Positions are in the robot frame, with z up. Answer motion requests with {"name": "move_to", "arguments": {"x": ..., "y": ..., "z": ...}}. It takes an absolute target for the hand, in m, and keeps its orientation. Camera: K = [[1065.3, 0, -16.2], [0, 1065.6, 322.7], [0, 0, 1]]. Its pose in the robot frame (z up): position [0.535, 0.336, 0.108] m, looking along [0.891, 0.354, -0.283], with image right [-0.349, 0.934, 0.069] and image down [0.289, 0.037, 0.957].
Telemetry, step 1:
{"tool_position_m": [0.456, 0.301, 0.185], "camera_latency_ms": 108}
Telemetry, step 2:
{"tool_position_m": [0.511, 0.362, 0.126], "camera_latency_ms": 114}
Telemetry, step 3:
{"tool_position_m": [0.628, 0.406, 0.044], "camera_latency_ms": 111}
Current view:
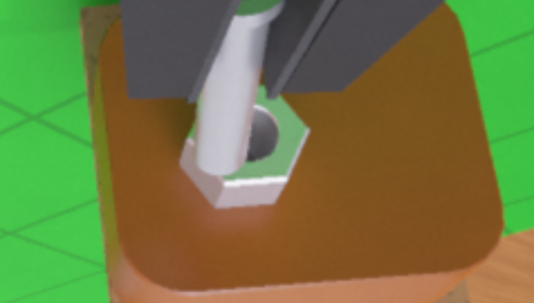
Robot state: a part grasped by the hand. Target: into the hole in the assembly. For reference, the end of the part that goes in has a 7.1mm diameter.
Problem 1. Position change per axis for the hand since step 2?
[0.117, 0.044, -0.082]
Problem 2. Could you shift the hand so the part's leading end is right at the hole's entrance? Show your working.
Now at [0.628, 0.406, 0.044]
Move by [0.007, 0.010, -0.007]
x: 0.628 + 0.007 = 0.635
y: 0.406 + 0.010 = 0.416
z: 0.044 - 0.007 = 0.037
Final answer: {"name": "move_to", "arguments": {"x": 0.635, "y": 0.416, "z": 0.037}}
